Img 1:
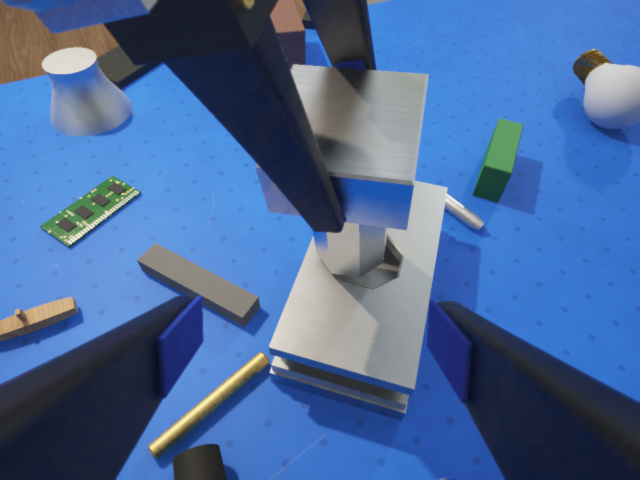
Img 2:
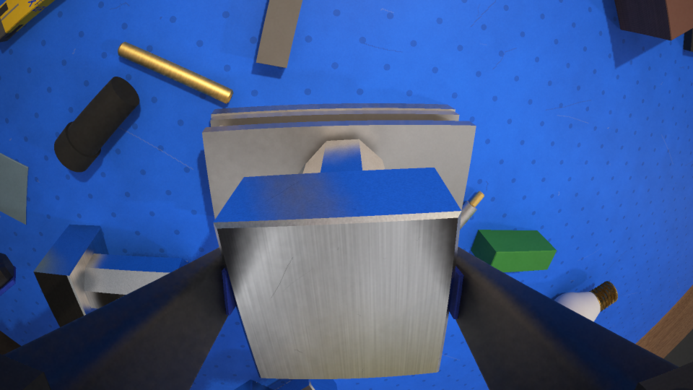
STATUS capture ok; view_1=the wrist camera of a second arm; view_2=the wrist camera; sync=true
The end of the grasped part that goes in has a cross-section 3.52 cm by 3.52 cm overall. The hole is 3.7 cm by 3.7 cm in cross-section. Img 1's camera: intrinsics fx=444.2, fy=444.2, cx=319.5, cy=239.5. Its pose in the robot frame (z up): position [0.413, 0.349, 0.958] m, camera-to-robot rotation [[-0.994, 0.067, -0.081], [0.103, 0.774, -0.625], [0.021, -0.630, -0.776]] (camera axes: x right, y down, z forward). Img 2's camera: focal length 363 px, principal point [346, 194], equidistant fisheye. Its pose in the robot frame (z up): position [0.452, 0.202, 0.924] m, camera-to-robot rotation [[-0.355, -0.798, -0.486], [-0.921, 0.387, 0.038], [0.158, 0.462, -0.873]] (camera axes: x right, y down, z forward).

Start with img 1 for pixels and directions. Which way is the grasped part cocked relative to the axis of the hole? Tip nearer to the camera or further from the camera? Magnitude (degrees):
9 deg further
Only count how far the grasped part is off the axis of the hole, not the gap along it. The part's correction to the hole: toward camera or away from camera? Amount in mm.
Toward camera, 1.3 mm.
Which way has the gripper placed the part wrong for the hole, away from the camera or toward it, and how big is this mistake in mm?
Away from the camera, 1.3 mm.
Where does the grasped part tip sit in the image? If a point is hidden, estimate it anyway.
[351, 247]
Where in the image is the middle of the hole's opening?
[366, 256]
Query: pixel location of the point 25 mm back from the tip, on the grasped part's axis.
[350, 221]
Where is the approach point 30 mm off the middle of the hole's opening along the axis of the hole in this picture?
[372, 219]
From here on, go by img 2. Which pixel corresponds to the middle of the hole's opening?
[342, 187]
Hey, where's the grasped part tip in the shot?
[344, 175]
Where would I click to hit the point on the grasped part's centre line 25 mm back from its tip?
[344, 197]
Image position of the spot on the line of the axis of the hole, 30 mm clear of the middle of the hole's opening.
[353, 219]
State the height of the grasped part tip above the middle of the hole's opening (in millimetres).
4.4
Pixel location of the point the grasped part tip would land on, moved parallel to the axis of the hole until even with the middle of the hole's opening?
[343, 171]
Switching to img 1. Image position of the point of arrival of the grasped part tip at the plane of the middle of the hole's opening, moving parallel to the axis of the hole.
[351, 252]
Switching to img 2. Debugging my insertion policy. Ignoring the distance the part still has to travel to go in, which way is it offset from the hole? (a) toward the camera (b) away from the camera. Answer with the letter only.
a
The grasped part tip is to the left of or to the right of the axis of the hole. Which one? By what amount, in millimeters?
3.0 mm right
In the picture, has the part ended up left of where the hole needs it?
No
